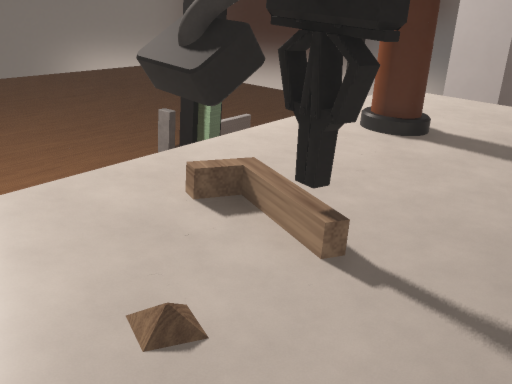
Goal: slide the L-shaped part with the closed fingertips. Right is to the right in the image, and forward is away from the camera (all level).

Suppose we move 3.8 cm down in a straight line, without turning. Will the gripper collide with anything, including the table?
Yes
